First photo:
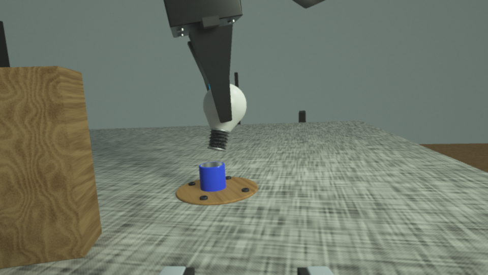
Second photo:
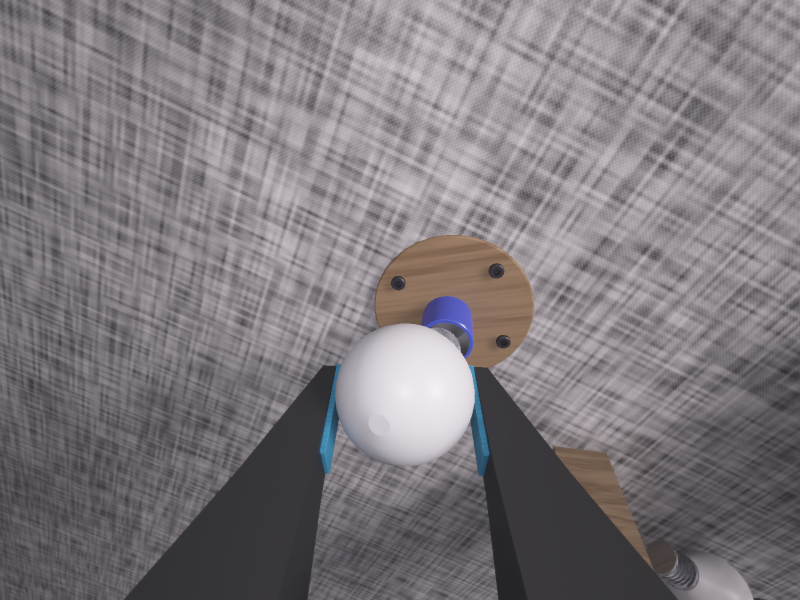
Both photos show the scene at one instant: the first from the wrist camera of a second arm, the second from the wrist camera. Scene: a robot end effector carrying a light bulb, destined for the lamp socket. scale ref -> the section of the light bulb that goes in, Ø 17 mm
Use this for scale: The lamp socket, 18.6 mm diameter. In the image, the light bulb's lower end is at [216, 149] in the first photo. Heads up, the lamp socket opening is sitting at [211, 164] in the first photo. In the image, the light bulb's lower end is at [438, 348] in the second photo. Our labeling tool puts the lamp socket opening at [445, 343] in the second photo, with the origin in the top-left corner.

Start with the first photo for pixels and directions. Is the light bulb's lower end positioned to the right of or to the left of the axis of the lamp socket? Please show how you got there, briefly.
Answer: Leading end at [216, 149], lamp socket at [211, 164]
Gap along the axis ≈ 11.5 mm
Pushed straight in, it lands at [217, 163]
Its miss has a component of 5.8 px to the right
Scale that way ≈ 1.2 px/mm
Offset = 5.8 / 1.2 = 4.8 mm
So: right
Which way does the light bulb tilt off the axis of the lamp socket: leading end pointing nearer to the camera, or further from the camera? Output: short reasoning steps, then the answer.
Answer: If it were straight, the light bulb would be seen about 80° from end-on
It's seen about 93° from end-on
Its rear end leans 93 - 80 = 13° further from the camera, so its leading end points nearer to the camera
So: nearer
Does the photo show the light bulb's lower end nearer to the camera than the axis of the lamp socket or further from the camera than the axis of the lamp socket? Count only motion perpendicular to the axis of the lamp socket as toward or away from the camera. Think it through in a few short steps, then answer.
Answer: The first photo: leading end at [216, 149], lamp socket at [211, 164]
The second photo: leading end at [438, 348], lamp socket at [445, 343]
Let g be the gap along the axis, d the offset away from the first photo's camera, and s the offset to the right in the first photo
s ≈ 4.8 mm
In the first photo it looks 11.8 mm out along the axis: 0.97 g + 0.22 d = 11.8
In the second photo it looks -2.4 mm across the axis (right is positive): -1.0 d + 0.09 s = -2.4
Solving: g = 11.5 mm, d = 2.8 mm
So: further
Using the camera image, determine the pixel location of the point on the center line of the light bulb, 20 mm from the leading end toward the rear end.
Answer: [220, 126]
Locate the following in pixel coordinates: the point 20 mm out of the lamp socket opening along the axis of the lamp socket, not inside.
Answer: [210, 140]
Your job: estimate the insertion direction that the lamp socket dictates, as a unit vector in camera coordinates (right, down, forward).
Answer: [0.05, 0.99, 0.13]
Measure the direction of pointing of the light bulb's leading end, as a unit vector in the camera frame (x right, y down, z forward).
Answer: [-0.17, 0.98, -0.12]
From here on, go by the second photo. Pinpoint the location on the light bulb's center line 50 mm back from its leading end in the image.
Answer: [390, 411]
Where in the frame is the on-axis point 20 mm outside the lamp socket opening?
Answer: [443, 375]
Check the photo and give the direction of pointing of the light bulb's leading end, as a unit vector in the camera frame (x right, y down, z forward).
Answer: [0.32, -0.19, 0.93]
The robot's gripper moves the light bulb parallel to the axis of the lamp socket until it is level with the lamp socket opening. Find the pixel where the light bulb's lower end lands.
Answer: [439, 332]
